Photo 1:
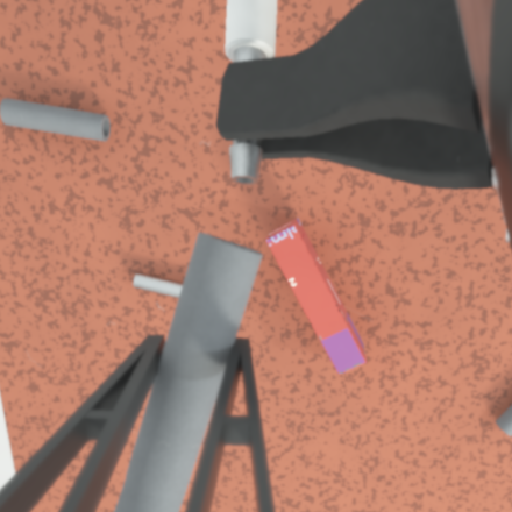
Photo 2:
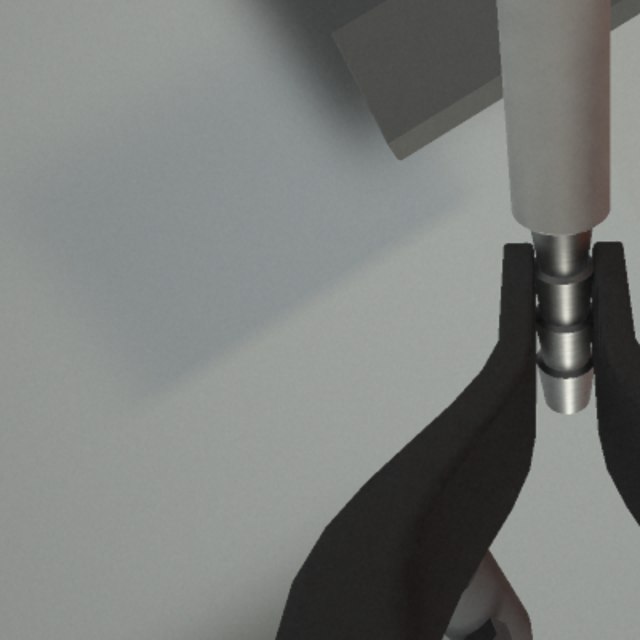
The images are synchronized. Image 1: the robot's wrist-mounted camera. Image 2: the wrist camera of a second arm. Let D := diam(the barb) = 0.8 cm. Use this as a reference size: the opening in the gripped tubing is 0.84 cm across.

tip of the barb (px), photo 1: (244, 180)
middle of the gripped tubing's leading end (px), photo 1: (231, 242)
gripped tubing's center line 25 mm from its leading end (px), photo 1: (194, 361)
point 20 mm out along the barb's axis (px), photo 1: (241, 264)
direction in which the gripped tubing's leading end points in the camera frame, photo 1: [0.33, -0.93, -0.18]
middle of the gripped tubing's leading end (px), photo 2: (435, 554)
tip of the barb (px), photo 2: (567, 397)
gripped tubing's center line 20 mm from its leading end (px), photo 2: (463, 589)
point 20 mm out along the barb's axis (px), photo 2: (571, 496)
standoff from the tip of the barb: 20.2 mm
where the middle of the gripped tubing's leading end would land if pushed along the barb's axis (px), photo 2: (418, 452)
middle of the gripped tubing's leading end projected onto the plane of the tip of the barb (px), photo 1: (235, 141)

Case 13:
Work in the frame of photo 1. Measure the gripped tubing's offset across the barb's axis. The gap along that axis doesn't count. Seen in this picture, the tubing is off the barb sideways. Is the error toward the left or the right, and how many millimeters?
Toward the left, 2.3 mm

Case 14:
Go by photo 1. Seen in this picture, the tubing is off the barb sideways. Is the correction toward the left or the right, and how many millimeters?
Toward the right, 2.3 mm

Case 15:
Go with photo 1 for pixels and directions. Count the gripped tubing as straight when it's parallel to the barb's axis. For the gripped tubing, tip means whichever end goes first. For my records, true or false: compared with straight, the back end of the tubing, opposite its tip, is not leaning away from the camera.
False

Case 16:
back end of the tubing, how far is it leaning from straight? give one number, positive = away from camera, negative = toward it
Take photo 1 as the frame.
+15.4°

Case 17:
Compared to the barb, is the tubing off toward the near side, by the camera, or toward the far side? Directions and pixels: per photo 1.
Toward the near side, 21.1 mm.

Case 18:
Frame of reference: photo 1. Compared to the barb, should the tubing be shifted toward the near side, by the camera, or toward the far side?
Toward the far side, 21.1 mm.

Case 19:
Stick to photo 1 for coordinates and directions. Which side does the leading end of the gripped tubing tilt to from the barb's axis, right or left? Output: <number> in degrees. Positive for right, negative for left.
15.0

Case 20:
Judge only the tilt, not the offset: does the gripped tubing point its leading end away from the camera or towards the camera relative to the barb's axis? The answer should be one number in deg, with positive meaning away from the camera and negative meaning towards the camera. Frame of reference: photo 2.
-20.1

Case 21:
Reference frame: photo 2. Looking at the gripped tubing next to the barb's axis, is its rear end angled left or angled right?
right

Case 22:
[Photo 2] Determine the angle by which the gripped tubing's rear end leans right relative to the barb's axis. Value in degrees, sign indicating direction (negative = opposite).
7.4
